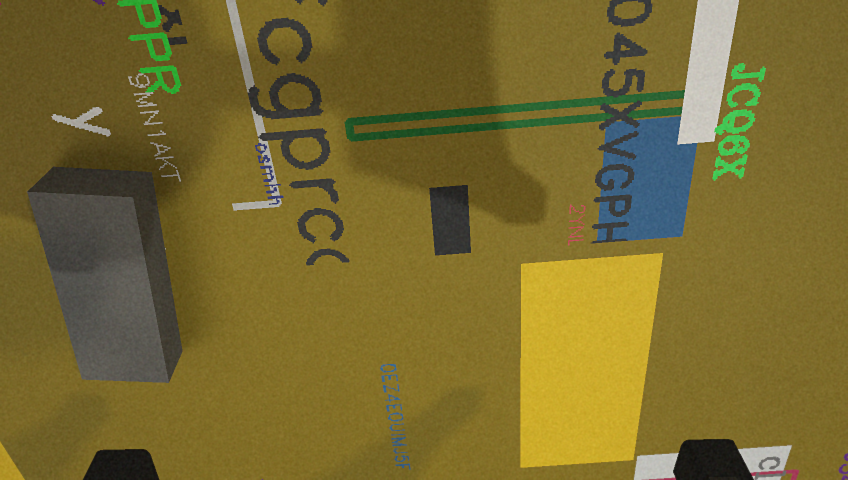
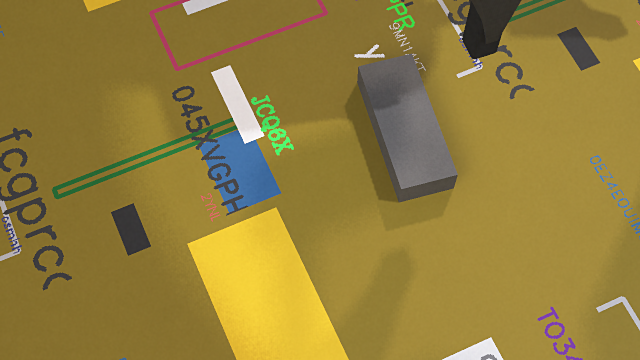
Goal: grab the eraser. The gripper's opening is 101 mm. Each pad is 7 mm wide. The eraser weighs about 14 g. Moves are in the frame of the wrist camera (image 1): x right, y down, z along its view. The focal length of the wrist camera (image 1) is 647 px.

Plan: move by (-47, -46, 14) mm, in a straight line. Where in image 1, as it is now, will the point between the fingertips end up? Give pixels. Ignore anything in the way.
(201, 226)

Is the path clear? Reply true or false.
true

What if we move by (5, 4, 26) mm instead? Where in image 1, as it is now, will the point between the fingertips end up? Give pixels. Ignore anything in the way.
(439, 437)

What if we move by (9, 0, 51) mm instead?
(453, 396)

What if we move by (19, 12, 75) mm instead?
(481, 417)

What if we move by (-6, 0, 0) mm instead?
(388, 460)

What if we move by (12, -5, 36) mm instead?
(465, 392)
